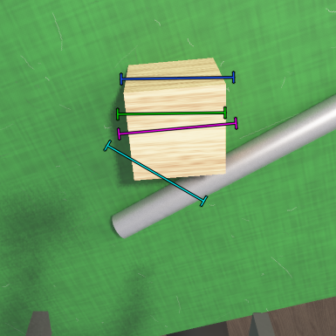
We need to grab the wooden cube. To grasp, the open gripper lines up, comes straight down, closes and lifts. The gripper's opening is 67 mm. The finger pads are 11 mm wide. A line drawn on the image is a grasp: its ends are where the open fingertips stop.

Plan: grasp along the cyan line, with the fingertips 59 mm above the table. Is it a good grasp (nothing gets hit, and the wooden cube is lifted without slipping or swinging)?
No
